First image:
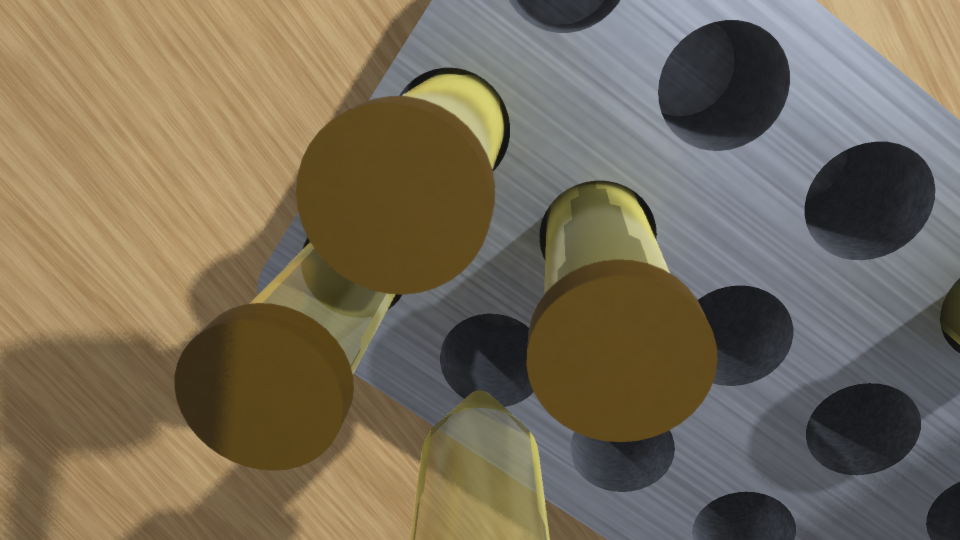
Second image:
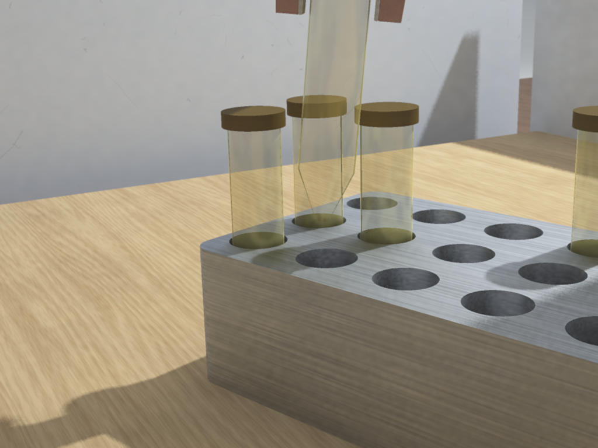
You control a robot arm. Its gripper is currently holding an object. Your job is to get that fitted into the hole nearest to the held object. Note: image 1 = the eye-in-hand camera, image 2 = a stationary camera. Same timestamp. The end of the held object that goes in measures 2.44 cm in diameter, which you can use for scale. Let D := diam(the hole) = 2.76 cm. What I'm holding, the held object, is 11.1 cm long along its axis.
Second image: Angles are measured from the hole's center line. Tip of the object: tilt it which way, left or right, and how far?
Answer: 6° to the right
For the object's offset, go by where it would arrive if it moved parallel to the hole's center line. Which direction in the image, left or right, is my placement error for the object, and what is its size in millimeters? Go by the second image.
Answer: Left, 1.6 mm
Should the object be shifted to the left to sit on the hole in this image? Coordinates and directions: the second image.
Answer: No
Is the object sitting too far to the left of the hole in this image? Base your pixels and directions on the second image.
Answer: Yes
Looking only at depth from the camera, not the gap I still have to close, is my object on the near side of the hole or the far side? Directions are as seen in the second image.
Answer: It's on the near side.
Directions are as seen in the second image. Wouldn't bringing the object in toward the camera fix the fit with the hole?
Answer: No
